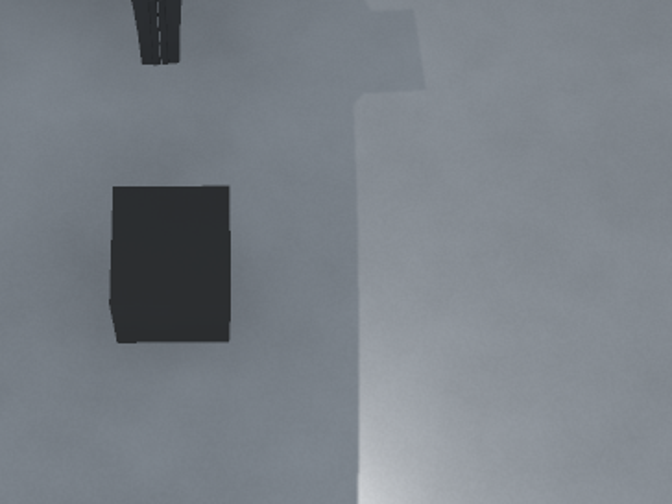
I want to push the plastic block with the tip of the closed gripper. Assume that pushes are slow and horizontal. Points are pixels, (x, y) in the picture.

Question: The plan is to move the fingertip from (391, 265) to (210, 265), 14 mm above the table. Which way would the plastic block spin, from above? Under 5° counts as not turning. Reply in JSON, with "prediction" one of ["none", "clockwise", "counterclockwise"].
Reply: {"prediction": "none"}

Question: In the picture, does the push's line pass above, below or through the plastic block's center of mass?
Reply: Through it

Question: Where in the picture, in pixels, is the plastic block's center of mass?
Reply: (172, 266)

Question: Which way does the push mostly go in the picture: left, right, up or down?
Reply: left
